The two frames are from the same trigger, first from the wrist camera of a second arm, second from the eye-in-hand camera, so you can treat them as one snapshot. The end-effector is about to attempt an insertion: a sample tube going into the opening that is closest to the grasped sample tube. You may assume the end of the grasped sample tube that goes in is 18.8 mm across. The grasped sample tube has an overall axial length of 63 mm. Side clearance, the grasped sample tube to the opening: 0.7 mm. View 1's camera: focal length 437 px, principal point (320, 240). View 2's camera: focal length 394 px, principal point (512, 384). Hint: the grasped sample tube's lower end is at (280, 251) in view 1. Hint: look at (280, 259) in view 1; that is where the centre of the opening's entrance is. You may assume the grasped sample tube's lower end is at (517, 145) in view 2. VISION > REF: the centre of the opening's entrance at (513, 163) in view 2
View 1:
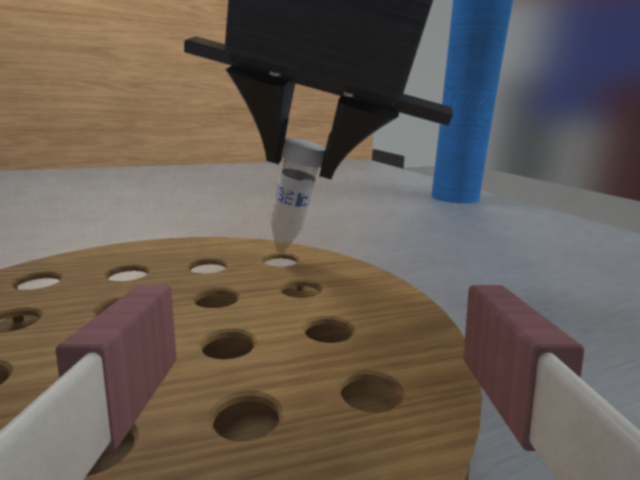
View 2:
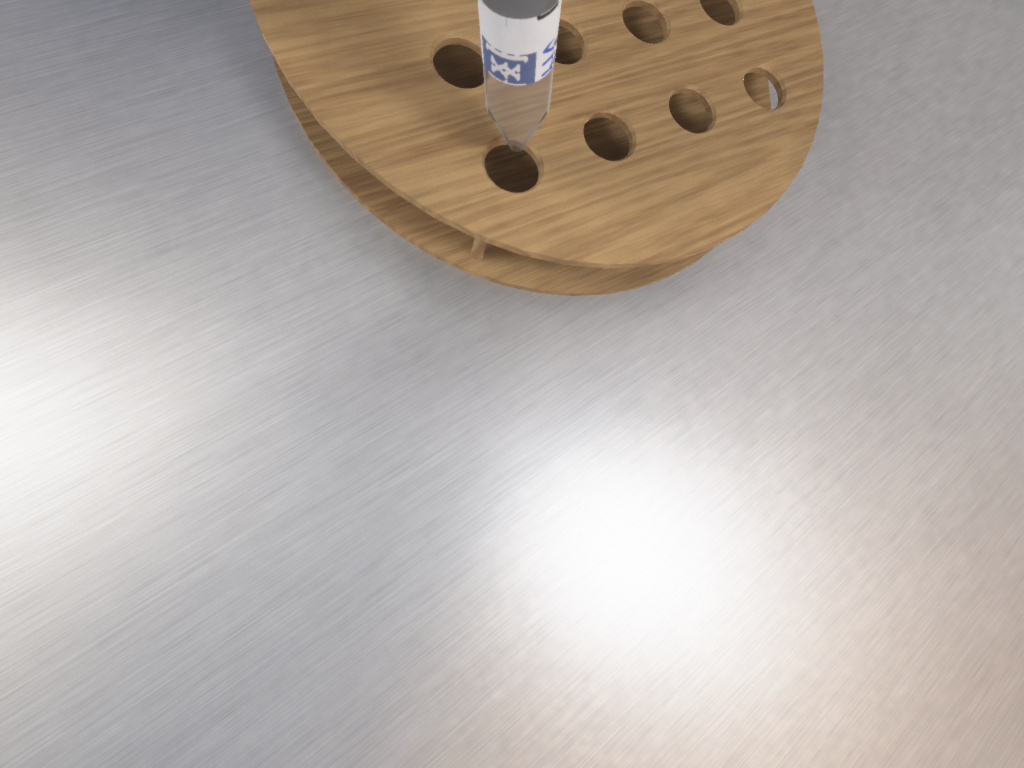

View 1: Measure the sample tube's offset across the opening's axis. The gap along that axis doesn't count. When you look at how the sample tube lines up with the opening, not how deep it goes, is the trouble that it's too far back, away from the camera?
No
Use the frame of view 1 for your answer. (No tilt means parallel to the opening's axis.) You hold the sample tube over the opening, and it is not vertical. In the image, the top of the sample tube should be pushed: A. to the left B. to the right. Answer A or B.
A
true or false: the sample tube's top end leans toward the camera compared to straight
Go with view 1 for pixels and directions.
true
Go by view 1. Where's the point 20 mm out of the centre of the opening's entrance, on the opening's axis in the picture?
(280, 226)
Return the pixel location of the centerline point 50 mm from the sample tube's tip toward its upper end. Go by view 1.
(300, 167)
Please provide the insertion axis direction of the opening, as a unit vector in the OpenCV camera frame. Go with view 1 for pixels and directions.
[-0.04, 0.95, 0.32]
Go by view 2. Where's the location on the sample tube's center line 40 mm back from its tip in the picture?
(519, 15)
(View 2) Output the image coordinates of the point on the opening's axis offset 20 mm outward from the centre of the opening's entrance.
(528, 118)
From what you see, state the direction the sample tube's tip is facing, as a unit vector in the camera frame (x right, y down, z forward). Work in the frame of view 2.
[0.00, 0.16, 0.99]
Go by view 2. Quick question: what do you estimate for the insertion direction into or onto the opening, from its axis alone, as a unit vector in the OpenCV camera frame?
[-0.22, 0.14, 0.96]
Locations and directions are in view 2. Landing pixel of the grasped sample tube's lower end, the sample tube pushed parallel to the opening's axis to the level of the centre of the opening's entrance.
(513, 158)
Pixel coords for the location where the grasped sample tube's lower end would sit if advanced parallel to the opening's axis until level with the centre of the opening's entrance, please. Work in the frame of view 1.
(280, 260)
